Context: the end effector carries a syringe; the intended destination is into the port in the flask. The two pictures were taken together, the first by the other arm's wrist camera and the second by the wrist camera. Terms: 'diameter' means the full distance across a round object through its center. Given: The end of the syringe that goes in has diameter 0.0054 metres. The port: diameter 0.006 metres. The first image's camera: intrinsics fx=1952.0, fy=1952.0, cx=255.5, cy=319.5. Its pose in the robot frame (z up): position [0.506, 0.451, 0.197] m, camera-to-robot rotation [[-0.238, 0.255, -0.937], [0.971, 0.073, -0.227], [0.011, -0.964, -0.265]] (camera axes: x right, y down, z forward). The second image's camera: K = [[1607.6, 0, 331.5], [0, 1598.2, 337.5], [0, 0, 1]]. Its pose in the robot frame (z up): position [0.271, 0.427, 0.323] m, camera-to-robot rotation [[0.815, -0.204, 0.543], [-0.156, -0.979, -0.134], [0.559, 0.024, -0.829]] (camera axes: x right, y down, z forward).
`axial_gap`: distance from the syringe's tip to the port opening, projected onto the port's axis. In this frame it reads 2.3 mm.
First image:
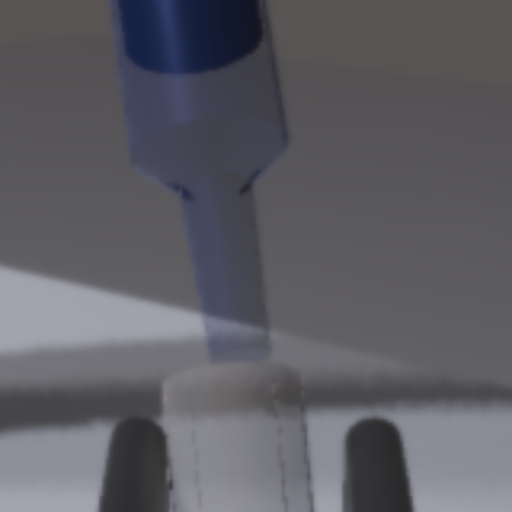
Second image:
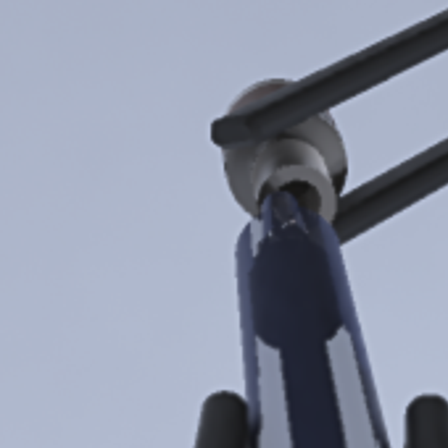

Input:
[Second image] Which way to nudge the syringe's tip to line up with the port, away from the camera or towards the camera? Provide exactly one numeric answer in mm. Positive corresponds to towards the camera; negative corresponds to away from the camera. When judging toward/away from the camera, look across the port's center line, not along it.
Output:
-0.6
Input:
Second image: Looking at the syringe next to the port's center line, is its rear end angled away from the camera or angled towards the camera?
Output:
away
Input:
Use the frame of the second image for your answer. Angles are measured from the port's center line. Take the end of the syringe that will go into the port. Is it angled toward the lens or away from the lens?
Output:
Toward the lens
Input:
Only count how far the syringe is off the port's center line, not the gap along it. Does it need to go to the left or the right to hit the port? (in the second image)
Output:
right
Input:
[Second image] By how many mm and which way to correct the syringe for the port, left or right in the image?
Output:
2.1 mm right
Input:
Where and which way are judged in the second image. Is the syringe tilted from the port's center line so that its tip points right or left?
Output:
right
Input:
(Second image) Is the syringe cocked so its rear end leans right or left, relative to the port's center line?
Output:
left
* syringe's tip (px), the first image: (241, 358)
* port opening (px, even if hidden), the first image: (232, 381)
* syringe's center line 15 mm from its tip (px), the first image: (212, 168)
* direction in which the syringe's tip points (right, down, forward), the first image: [0.14, 0.93, -0.33]
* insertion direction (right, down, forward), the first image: [0.08, 0.95, -0.30]
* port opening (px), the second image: (296, 203)
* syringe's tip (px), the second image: (280, 208)
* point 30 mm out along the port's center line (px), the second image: (317, 275)
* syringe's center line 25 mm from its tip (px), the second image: (292, 283)
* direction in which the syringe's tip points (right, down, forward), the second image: [-0.08, -0.40, 0.91]
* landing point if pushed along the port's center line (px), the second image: (279, 203)
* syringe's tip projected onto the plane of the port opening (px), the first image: (243, 388)
